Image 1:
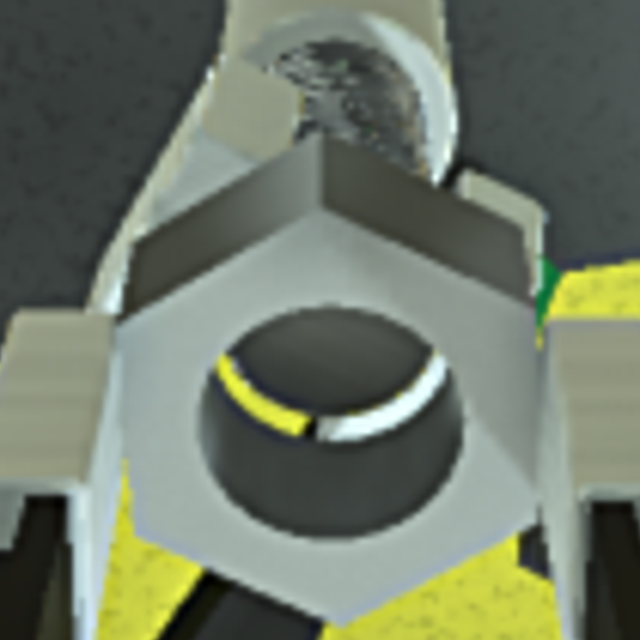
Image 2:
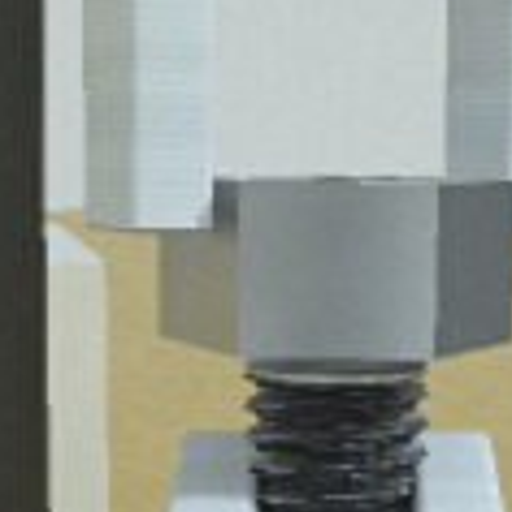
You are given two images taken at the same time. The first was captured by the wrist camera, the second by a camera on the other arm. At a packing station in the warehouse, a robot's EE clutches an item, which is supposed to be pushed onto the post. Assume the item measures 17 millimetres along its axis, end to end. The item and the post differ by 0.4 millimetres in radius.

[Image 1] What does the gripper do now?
It's lined up and straight, so slide it straight on.
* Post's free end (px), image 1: (332, 322)
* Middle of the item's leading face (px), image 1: (331, 331)
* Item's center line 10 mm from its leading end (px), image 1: (331, 385)
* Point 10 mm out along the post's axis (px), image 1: (331, 374)
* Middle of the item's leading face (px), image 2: (336, 340)
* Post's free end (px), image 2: (336, 359)
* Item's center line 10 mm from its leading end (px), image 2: (338, 245)
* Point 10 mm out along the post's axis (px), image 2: (337, 264)
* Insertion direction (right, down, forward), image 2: [-0.01, 0.99, 0.15]
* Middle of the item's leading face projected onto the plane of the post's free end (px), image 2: (336, 359)
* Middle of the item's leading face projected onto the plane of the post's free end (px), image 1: (332, 321)
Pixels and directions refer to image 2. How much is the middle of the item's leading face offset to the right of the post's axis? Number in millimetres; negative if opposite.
0.0
